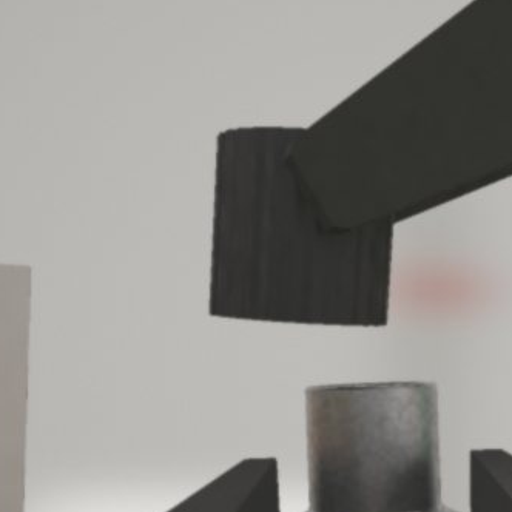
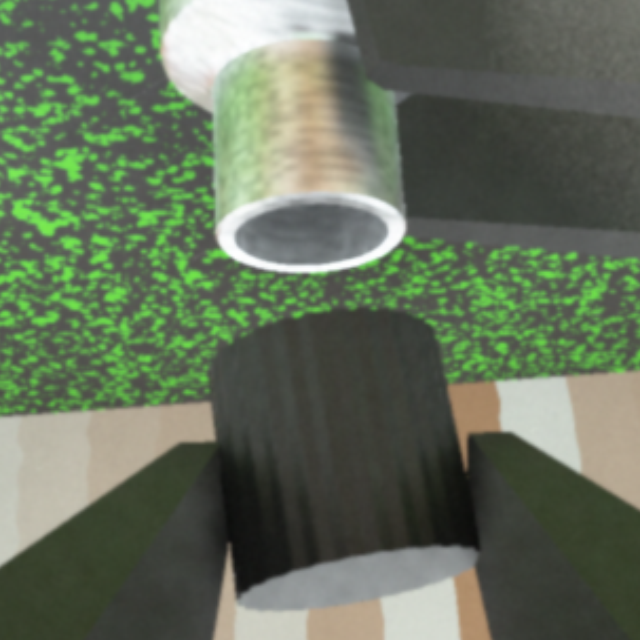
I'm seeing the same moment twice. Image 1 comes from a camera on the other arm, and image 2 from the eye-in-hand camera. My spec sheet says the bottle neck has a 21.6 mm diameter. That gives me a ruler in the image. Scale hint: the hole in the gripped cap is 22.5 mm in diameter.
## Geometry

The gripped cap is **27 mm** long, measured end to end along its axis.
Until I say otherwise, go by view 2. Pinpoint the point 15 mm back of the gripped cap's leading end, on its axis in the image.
(343, 476)
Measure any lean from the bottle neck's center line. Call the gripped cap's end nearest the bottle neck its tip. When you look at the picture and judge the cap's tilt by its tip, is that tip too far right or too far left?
The tip is too far left.
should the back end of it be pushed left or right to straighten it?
left
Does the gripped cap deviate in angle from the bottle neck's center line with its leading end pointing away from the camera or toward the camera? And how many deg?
away, 4°
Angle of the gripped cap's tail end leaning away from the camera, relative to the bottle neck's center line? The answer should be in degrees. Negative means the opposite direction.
-4
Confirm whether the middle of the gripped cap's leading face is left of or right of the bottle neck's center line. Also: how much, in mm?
right, 0.5 mm
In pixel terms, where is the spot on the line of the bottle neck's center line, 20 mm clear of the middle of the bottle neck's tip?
(321, 406)
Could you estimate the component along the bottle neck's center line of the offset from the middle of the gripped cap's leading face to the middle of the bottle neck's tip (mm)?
10.7 mm
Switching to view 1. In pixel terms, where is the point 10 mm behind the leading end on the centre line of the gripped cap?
(302, 255)
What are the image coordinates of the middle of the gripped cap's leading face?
(299, 319)
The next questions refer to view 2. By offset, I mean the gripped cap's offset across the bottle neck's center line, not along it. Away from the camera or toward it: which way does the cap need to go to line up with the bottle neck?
toward
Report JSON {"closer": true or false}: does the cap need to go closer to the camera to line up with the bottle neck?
{"closer": true}
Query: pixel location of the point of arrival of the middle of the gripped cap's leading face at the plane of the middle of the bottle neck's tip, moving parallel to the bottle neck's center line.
(318, 275)
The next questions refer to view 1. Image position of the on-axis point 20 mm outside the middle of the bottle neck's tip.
(366, 261)
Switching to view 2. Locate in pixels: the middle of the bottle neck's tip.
(311, 237)
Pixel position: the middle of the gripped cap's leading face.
(322, 357)
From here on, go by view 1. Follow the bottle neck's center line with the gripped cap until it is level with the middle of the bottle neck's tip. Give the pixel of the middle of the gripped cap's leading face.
(301, 387)
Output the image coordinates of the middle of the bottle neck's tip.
(371, 384)
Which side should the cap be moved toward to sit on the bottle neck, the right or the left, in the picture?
right
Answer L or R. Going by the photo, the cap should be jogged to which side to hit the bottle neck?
R
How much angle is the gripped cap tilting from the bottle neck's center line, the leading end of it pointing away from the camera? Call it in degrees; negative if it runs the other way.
+5
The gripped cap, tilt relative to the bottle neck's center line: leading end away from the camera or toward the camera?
away
